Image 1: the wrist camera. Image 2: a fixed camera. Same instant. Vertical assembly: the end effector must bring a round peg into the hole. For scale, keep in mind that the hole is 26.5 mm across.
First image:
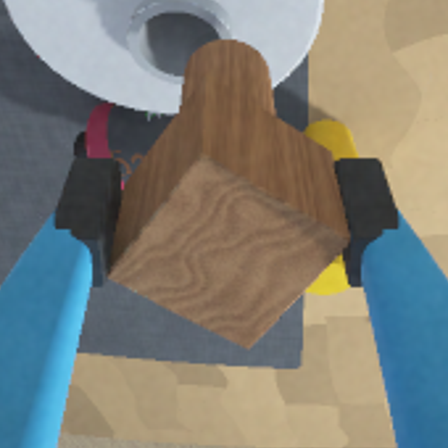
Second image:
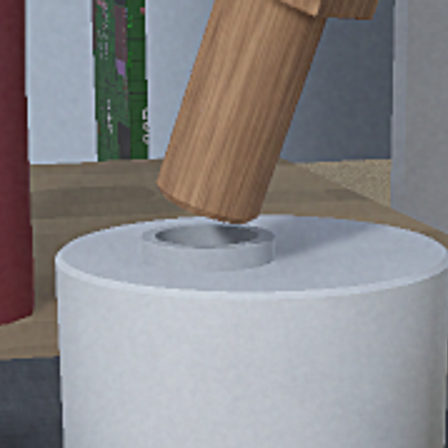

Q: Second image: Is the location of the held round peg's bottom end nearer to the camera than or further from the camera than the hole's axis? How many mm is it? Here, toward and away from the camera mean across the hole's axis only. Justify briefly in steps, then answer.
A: The second image: leading end at (204, 206), hole at (207, 235)
The first image: leading end at (226, 76), hole at (180, 45)
Let g be the gap along the axis, d the offset away from the second image's camera, and s the offset to the right in the second image
s ≈ -0.5 mm
In the second image it looks 6.9 mm out along the axis: 0.98 g + 0.19 d = 6.9
In the first image it looks 15.8 mm across the axis (right is positive): -1.0 d - 0.08 s = 15.8
Solving: g = 10.1 mm, d = -15.8 mm
Final answer: 15.8 mm nearer
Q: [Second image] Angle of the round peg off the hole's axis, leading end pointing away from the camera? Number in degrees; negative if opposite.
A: 3
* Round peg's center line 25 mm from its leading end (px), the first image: (227, 114)
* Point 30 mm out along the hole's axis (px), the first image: (164, 114)
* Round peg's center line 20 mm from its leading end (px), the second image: (231, 127)
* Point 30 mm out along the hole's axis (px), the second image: (205, 113)
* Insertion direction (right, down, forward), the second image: [0.00, 0.93, 0.38]
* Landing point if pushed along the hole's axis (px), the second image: (205, 247)
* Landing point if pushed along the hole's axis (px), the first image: (230, 54)
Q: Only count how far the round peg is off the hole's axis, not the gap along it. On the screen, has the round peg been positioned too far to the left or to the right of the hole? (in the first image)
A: It has been positioned too far to the right.
